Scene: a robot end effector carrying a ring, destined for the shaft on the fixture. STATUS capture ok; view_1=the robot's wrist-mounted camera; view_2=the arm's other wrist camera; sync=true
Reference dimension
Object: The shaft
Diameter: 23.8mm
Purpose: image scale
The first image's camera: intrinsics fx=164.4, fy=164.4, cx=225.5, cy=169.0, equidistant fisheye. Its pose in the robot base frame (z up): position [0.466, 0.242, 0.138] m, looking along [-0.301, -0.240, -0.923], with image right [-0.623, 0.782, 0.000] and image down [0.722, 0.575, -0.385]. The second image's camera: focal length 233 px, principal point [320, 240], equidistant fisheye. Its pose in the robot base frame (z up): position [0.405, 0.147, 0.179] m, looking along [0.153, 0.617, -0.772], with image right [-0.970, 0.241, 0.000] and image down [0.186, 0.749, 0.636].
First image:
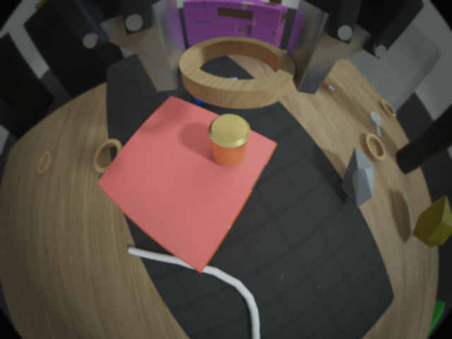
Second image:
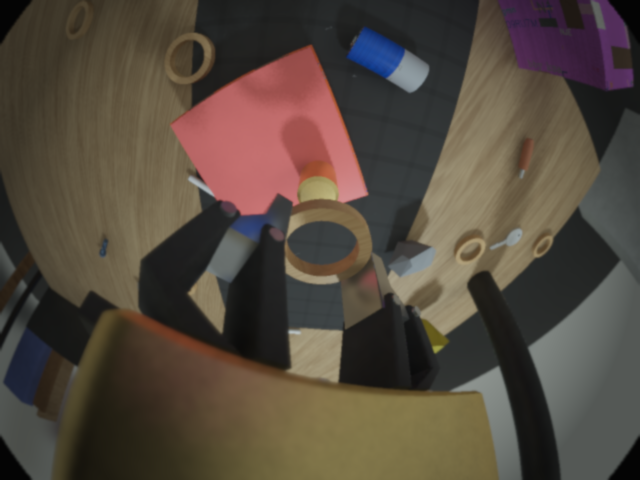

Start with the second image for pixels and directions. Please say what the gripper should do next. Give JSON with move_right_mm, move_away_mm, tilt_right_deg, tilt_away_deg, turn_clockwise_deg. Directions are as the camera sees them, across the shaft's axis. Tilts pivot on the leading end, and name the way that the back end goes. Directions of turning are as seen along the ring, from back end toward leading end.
{"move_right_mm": -2.0, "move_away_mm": -1.2, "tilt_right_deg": 0, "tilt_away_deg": 0, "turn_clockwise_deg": 0}
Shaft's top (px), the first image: [229, 127]
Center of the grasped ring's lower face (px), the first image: [236, 72]
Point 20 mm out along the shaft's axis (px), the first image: [230, 101]
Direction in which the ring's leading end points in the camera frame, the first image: [0.00, 0.39, 0.92]
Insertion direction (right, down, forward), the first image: [0.00, 0.39, 0.92]
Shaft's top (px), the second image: [317, 197]
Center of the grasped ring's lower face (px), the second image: [321, 240]
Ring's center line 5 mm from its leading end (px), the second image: [321, 247]
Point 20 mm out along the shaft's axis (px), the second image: [317, 216]
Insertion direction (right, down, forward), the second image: [0.00, -0.64, 0.77]
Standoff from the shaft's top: 36 mm
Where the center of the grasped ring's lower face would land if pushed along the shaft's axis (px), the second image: [321, 198]
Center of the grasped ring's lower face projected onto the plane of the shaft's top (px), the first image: [233, 127]

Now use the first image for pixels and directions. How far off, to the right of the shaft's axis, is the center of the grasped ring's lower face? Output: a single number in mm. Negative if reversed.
2
